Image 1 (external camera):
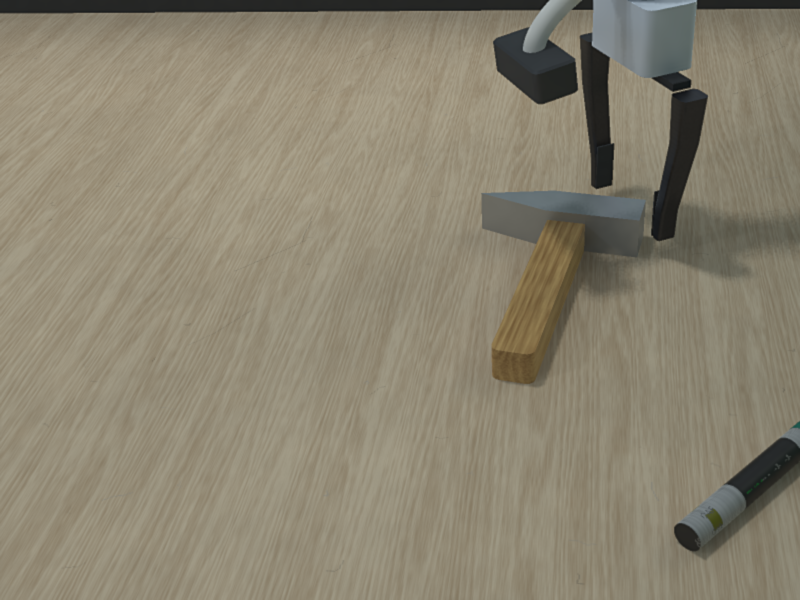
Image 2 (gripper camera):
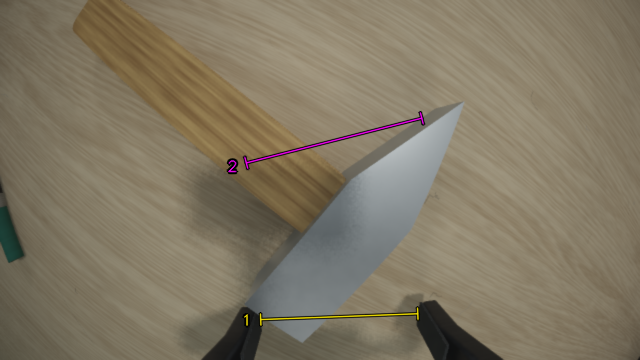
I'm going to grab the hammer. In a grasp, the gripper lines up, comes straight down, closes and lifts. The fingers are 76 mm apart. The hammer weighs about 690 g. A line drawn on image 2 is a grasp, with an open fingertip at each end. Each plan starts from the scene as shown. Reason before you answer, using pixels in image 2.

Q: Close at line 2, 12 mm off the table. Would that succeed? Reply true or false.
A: Open fingertips: [246, 162] and [421, 118]
Way in: a finger hits the hammer at [438, 118].
Answer: false

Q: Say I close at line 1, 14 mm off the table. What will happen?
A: Open fingertips: [260, 319] and [417, 313]
Way in: clear.
The fingers overlap it by 16 mm from their tips.
They meet a corner or a slope.
That's too steep for friction to hold.
Answer: It slips out as the fingers close.
